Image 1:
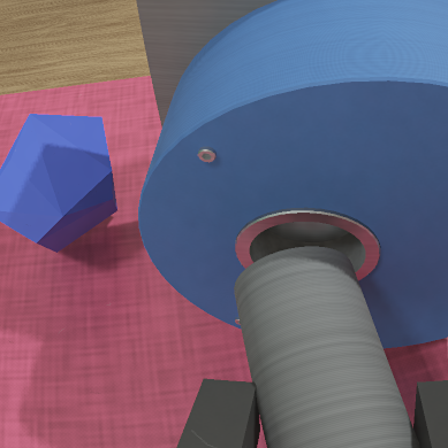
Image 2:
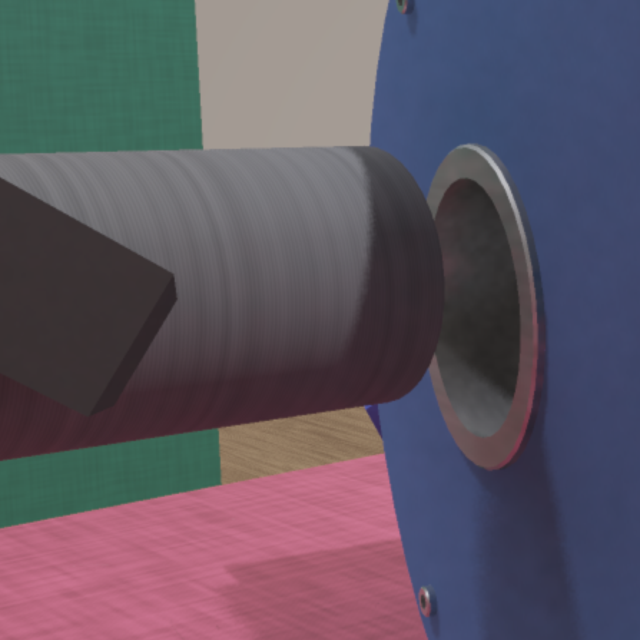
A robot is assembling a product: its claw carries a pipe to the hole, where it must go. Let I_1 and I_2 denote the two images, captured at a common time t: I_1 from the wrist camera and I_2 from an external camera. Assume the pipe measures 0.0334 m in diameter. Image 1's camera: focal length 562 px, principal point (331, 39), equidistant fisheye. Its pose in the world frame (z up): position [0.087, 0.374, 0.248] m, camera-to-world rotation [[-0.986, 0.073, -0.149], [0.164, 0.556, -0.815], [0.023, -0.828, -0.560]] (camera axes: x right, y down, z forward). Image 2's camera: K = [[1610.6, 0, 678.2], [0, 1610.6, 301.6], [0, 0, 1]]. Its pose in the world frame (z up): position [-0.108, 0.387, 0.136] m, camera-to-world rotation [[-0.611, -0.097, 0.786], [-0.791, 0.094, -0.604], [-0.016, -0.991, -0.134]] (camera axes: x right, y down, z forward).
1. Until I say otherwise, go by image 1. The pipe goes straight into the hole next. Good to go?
No. Swing the pipe's tail end 15.3 deg to the left, pivoting on its leading end. Shift the pipe 3 mm to the right and 5 mm away from the viewer. Then slide it straight in.
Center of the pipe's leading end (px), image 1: (294, 282)
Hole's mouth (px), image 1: (307, 255)
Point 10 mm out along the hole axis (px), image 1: (306, 284)
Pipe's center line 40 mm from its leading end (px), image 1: (332, 413)
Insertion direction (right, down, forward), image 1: [0.01, -0.56, 0.83]
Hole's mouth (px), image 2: (471, 308)
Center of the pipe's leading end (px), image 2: (370, 275)
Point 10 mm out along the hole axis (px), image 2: (397, 314)
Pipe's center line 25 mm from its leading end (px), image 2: (189, 290)
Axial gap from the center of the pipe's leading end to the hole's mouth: 13 mm
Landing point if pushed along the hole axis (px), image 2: (461, 268)
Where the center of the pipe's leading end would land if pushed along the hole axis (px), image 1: (296, 246)

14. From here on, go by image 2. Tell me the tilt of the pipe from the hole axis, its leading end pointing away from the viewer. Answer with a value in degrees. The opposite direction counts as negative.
15.3

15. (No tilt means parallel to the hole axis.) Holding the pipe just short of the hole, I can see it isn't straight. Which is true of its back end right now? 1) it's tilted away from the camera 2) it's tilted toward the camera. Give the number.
2
